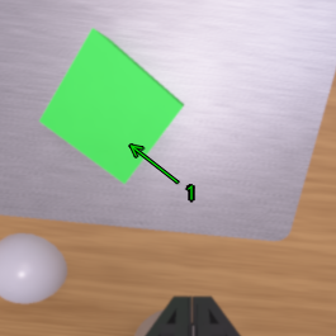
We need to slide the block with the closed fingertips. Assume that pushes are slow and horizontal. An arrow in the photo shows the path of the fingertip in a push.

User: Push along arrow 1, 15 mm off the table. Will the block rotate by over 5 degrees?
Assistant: Yes.
